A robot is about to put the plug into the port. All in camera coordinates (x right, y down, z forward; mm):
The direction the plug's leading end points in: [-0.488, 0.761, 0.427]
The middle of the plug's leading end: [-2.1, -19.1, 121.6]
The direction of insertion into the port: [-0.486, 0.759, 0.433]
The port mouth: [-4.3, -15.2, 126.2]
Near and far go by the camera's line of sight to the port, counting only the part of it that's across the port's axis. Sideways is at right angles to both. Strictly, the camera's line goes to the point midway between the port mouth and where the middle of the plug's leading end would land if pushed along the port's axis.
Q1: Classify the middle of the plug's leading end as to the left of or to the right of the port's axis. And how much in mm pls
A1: 0.5 mm left
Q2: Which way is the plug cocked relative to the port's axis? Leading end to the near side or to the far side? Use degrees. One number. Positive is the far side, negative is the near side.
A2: 0
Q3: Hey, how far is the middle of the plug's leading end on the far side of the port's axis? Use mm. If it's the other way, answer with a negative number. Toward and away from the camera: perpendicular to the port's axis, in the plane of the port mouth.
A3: -2.2
